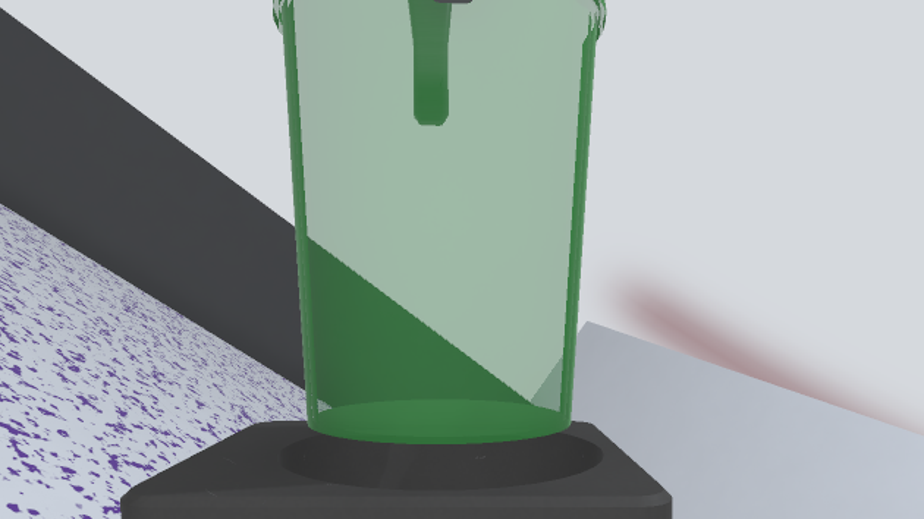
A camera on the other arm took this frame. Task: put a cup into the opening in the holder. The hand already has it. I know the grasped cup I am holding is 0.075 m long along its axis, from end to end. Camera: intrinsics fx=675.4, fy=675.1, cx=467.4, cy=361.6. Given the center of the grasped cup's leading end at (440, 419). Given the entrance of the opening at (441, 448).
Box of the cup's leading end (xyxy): [308, 403, 570, 444]
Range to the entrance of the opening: 12.9 cm
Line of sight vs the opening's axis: 78 deg
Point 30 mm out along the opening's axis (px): (441, 289)
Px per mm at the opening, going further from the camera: 1.1
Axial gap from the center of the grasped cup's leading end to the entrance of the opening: 5.0 mm
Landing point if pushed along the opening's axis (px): (440, 445)
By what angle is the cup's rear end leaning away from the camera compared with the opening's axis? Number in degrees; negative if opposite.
0
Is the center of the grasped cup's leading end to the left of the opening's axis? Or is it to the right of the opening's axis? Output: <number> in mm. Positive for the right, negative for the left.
-0.3
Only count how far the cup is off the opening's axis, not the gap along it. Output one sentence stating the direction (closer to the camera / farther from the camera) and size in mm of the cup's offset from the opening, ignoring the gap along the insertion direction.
The cup is 3.5 mm farther from the camera.
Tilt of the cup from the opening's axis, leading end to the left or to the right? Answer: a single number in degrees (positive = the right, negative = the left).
0
